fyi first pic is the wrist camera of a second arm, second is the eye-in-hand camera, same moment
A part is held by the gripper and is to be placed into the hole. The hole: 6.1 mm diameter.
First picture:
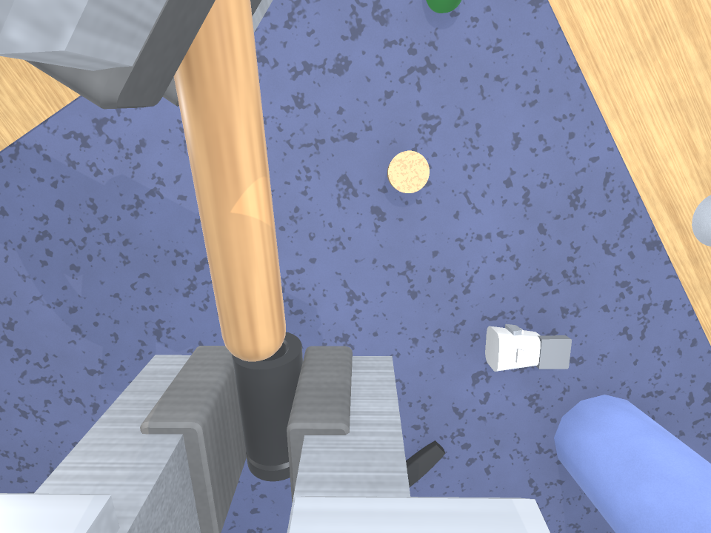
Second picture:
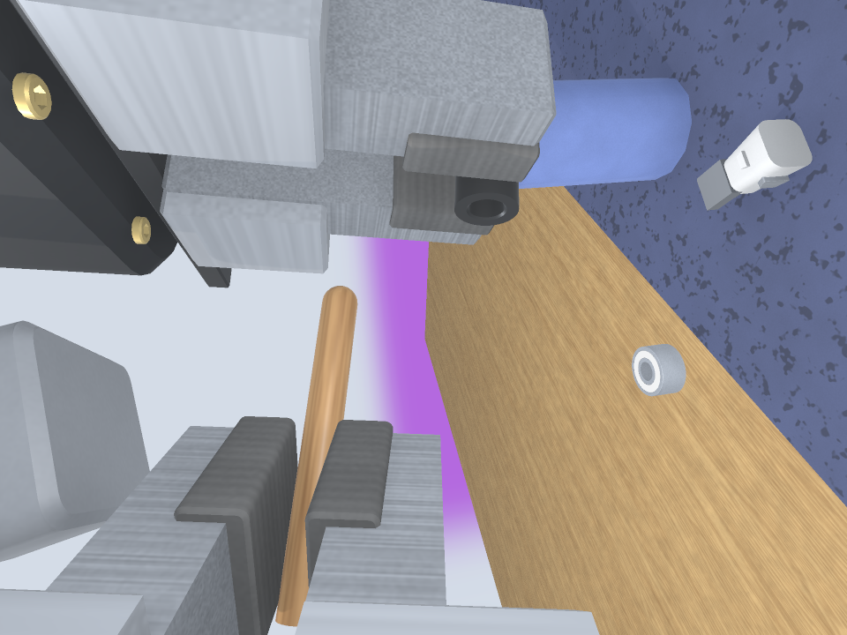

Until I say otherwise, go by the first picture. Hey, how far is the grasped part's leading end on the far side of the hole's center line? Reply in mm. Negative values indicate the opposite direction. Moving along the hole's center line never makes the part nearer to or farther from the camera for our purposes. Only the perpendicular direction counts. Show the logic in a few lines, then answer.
The first picture: tip at (258, 355), hole at (267, 348)
The second picture: tip at (342, 287), hole at (486, 210)
Let g be the gap along the axis, d the offset away from the first picture's camera, and s the offset to the right in the first picture
s ≈ -1.1 mm
In the first picture it looks -0.5 mm out along the axis: 0.84 g + 0.55 d + 0.01 s = -0.5
In the second picture it looks -23.4 mm across the axis (right is positive): 1.0 d - 0.01 s = -23.4
Solving: g = 14.7 mm, d = -23.4 mm
Answer: -23.4

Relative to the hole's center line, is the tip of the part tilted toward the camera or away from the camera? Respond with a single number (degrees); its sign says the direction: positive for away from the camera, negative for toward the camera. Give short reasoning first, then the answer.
Tip at (258, 355)
20 mm back along its center line: (225, 132)
If it were straight, that would be at (232, 132)
The difference has a component of 0.4 px toward the camera
At about 1.07 px/mm, that's 0.4 / 1.07 = 0.4 mm
Its tail end leans asin(0.4 / 20) = 1° that way, so its tip points away from the camera
Answer: 1

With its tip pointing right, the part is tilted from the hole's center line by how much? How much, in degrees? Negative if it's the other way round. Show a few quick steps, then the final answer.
Tip at (258, 355)
20 mm back along its center line: (225, 132)
If it were straight, that would be at (232, 132)
The difference has a component of 7.3 px left
At about 13.91 px/mm, that's 7.3 / 13.91 = 0.5 mm
Its tail end leans asin(0.5 / 20) = 1° that way, so its tip points right
Answer: 1
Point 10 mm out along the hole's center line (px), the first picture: (261, 292)
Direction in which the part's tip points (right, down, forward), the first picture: [0.02, 0.91, 0.41]
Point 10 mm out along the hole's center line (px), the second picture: (486, 264)
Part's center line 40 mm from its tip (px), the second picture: (306, 555)
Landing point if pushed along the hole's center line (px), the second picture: (350, 208)
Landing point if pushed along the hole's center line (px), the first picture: (271, 469)

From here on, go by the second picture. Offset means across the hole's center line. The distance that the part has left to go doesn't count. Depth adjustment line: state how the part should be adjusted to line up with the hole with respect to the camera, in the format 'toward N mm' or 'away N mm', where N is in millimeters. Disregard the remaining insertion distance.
toward 2.3 mm

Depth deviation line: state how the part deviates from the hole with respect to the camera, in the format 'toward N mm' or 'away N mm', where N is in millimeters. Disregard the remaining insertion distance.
away 2.3 mm

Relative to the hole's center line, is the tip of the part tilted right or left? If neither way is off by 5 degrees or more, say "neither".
neither
